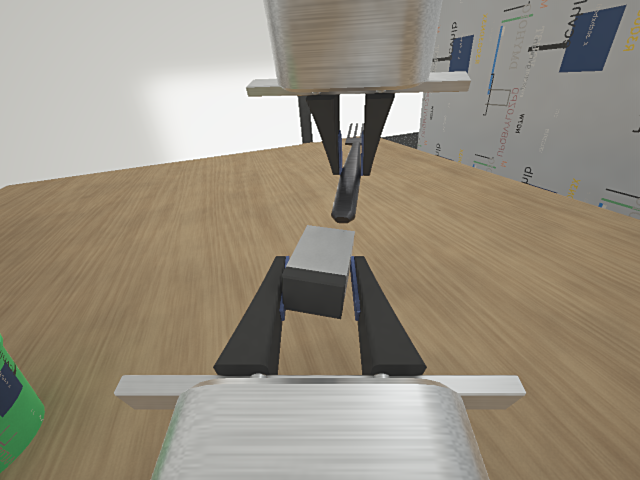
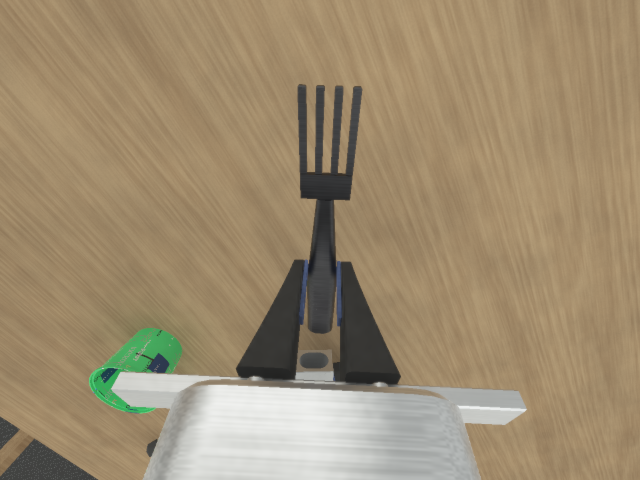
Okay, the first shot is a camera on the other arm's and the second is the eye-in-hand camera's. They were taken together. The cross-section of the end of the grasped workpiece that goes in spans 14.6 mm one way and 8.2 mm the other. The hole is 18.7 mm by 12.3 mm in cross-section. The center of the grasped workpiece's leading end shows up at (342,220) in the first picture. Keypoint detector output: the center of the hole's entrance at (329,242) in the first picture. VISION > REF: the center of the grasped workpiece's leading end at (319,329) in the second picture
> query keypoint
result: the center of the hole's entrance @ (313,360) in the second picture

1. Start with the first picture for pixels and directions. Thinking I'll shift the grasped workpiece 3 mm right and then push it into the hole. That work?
Not yet. That move goes the wrong way. Swing the grasped workpiece's tail end 4 degrees right and 15 degrees farther from the camera, pivoting on its leading end. Roll it 4 degrees counterclockwise, as seen from its tail end. Move the grasped workpiece 3 mm left. Then guide it straight in.
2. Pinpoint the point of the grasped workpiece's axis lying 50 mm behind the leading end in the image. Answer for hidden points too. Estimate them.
(351,173)
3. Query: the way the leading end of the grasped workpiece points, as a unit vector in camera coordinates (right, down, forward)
[-0.18, 0.71, -0.68]
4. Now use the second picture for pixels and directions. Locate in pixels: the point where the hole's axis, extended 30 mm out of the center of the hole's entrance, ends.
(314,324)
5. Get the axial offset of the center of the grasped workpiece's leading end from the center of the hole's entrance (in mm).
26 mm
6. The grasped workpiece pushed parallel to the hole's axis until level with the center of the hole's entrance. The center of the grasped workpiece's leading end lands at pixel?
(318,360)
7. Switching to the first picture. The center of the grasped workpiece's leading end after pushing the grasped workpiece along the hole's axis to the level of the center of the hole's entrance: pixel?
(335,242)
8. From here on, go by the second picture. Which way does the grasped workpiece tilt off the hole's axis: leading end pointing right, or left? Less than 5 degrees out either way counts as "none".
none
